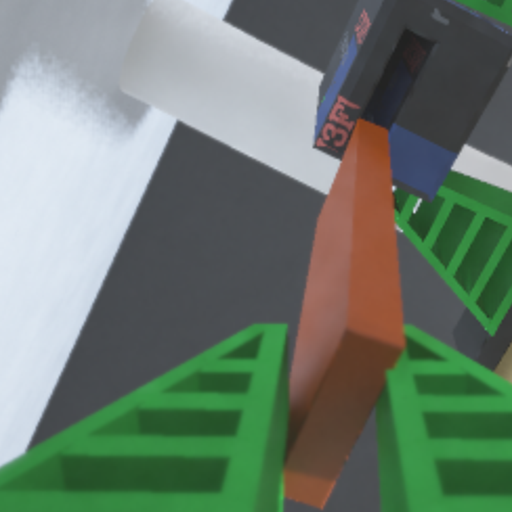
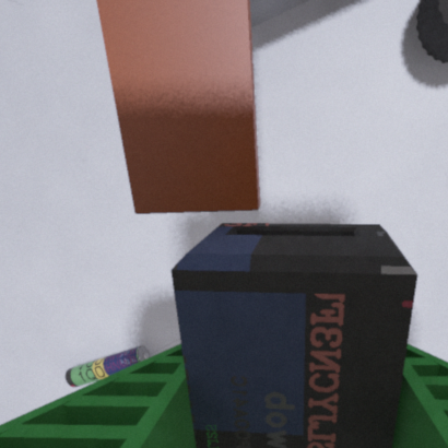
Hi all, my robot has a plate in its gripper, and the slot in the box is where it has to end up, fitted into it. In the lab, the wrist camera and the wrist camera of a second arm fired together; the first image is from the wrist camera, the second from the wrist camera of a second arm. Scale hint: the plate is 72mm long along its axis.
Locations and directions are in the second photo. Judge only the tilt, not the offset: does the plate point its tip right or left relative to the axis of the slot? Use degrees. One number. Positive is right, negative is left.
1

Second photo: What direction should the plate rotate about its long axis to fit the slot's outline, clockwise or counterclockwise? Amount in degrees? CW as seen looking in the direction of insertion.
5° clockwise

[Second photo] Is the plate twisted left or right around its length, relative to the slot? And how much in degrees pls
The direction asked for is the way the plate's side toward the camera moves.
5° right

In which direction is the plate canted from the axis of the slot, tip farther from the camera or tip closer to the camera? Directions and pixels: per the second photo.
closer

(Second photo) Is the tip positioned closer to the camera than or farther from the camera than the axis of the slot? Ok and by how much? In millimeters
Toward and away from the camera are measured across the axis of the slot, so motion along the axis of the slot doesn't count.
2.9 mm farther

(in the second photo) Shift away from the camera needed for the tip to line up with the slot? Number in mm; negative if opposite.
-2.9

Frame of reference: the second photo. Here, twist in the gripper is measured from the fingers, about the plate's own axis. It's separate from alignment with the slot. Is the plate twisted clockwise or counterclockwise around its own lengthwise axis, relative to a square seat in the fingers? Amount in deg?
21° clockwise
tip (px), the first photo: [351, 175]
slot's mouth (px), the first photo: [392, 92]
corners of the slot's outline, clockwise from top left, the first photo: [405, 28], [435, 44], [379, 151], [351, 137]
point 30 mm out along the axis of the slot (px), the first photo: [407, 136]
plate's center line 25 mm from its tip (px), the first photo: [347, 228]
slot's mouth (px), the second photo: [293, 230]
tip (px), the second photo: [200, 210]
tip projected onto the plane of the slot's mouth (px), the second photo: [202, 229]
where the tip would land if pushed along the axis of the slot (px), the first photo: [351, 170]
